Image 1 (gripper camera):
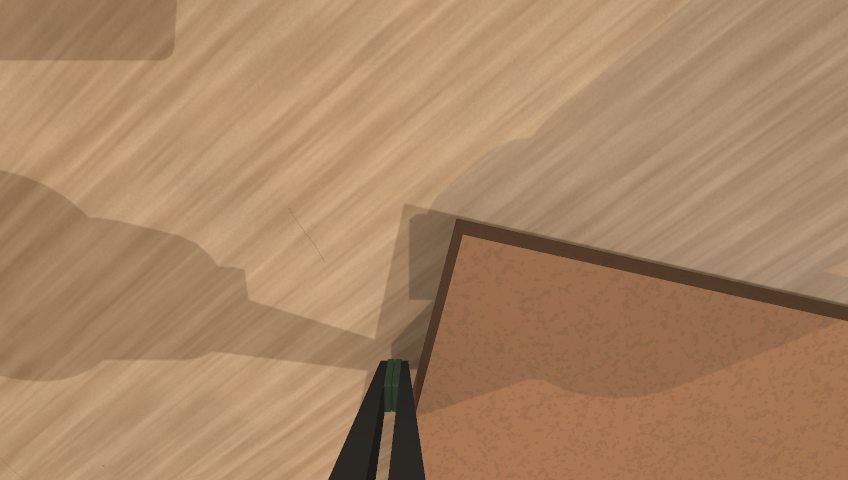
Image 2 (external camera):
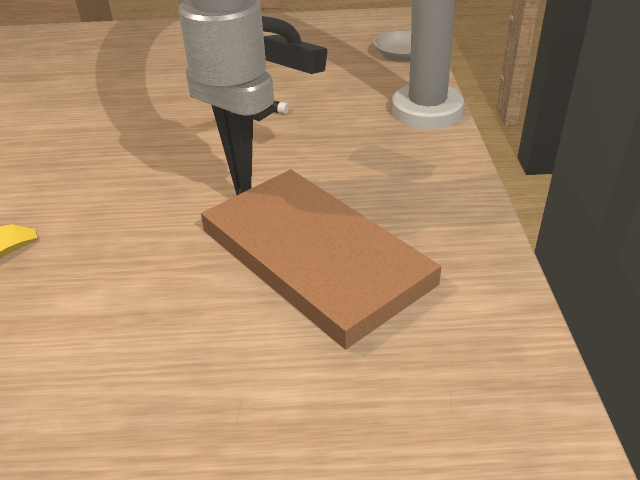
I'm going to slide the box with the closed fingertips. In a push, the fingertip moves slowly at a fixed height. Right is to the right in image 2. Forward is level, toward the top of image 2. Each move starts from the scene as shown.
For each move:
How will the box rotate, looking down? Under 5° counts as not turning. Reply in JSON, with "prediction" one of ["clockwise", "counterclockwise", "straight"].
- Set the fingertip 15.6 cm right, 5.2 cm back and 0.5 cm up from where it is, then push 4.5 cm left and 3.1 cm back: {"prediction": "clockwise"}
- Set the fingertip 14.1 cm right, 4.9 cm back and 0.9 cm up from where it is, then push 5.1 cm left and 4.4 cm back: {"prediction": "clockwise"}
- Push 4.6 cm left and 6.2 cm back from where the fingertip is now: {"prediction": "counterclockwise"}
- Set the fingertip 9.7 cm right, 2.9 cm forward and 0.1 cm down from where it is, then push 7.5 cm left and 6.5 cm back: {"prediction": "counterclockwise"}
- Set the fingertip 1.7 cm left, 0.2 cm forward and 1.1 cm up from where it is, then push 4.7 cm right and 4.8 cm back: {"prediction": "straight"}
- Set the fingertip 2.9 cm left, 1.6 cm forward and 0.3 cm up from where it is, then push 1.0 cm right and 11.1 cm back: {"prediction": "counterclockwise"}
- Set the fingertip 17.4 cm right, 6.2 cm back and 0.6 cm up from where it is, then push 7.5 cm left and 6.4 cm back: {"prediction": "clockwise"}
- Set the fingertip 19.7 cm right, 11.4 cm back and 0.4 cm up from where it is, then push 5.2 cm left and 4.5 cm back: {"prediction": "clockwise"}
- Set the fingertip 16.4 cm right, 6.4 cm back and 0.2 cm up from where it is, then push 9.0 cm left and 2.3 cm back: {"prediction": "straight"}
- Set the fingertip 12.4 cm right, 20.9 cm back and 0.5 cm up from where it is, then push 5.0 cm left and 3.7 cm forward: {"prediction": "clockwise"}
